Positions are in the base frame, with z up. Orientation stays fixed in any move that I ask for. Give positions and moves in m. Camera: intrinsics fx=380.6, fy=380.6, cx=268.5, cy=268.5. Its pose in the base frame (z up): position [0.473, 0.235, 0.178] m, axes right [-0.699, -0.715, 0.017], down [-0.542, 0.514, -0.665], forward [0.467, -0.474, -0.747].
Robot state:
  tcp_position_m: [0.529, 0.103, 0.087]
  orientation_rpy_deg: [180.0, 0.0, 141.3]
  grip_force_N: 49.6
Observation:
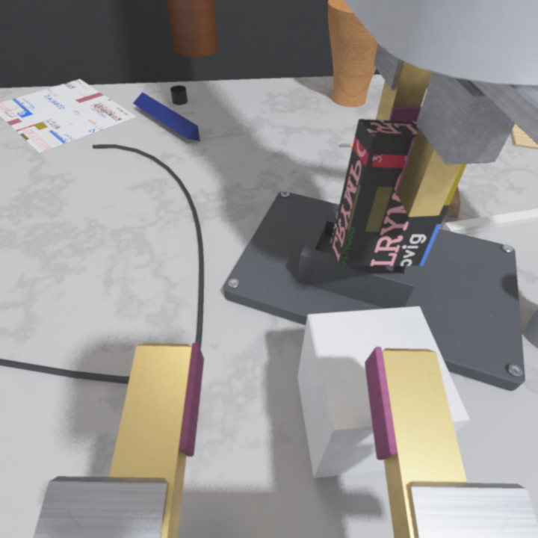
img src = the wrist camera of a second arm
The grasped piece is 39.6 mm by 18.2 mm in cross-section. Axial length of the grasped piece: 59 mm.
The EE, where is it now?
[0.529, 0.103, 0.087]
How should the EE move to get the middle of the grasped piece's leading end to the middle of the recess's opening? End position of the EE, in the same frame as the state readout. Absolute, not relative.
[0.543, 0.090, 0.074]
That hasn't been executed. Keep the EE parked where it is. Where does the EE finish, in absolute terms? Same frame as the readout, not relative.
[0.529, 0.103, 0.087]
